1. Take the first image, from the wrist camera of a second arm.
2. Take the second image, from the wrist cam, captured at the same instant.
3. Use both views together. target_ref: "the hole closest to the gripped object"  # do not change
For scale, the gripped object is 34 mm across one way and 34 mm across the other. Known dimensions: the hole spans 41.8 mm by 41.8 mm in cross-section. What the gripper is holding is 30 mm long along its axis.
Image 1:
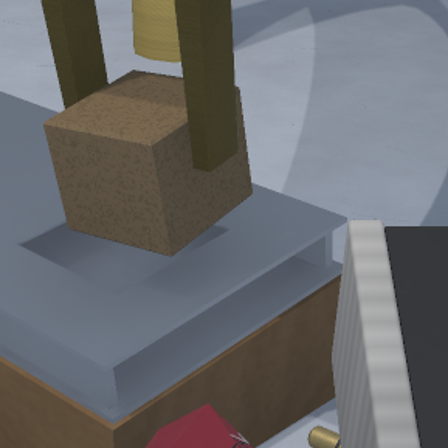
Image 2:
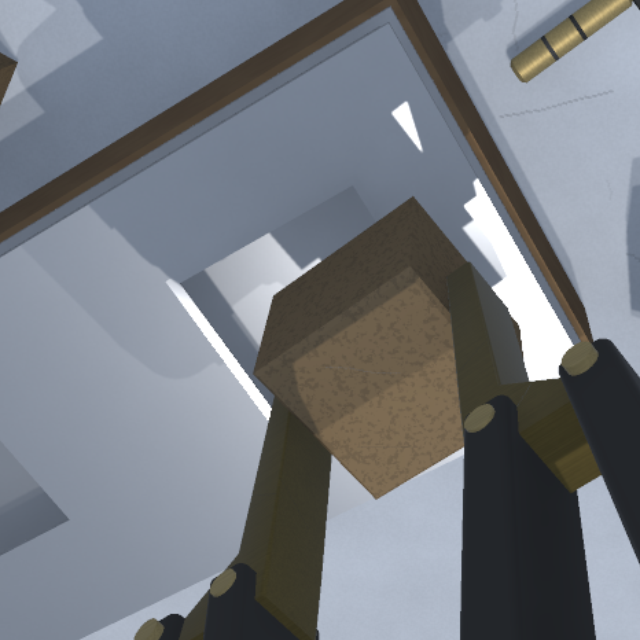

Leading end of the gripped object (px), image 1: (161,213)
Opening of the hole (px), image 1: (123,234)
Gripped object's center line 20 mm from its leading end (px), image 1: (148,141)
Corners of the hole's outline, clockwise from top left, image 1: (16,241), (128,185), (230,226), (117,291)
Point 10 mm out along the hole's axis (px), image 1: (118,201)
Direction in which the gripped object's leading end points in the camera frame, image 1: [0.13, 0.81, 0.58]
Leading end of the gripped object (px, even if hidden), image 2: (397,308)
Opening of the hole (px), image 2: (319,318)
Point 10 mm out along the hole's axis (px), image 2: (315,339)
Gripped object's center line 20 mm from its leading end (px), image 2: (393,362)
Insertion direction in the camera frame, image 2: [0.02, -0.48, 0.88]
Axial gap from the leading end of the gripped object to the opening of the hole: 13 mm
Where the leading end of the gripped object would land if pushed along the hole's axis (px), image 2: (397,282)
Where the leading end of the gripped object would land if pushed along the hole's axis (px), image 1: (166,256)
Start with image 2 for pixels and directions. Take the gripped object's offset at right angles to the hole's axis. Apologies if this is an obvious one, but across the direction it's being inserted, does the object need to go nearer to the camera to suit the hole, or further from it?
further
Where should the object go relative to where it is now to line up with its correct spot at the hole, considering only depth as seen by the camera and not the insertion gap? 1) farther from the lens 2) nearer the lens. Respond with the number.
1
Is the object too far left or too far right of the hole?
right
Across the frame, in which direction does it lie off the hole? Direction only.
right
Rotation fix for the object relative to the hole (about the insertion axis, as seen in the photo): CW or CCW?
CW
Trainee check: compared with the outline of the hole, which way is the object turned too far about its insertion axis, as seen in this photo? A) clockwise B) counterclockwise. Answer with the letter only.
B
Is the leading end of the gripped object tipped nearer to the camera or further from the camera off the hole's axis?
Nearer
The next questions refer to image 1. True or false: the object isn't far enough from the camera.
True
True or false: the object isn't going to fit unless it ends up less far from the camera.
False
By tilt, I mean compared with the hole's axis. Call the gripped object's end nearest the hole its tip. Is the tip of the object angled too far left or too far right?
Too far right
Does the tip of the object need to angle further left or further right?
Further left
